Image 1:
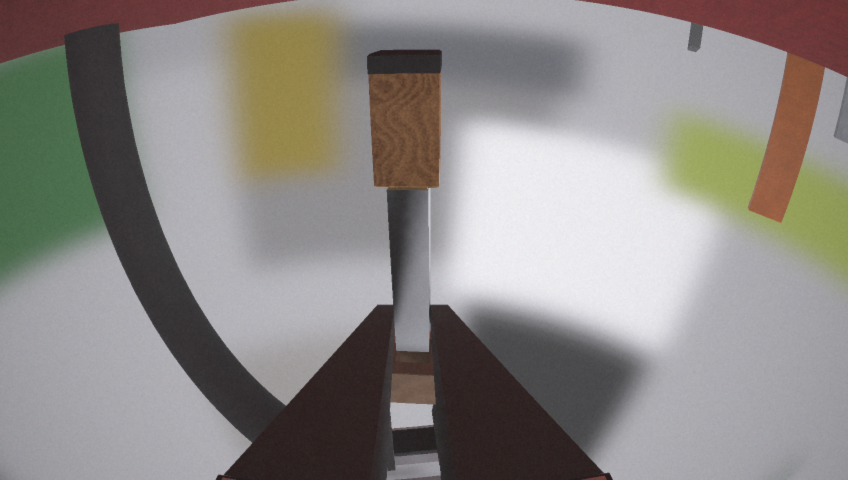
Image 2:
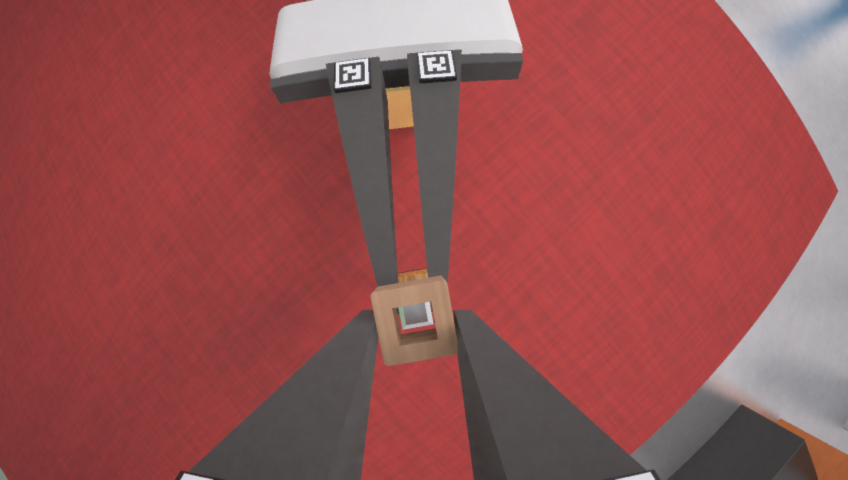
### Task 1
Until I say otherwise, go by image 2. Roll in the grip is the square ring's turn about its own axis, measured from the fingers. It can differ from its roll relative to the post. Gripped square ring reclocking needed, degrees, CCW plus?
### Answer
-10°
